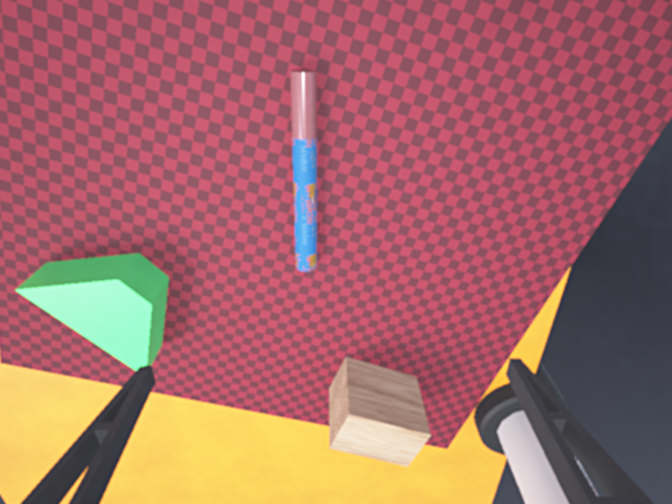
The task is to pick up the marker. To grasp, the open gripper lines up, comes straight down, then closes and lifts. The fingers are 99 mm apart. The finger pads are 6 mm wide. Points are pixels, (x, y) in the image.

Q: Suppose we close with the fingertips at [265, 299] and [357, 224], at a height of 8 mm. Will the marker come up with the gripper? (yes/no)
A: no
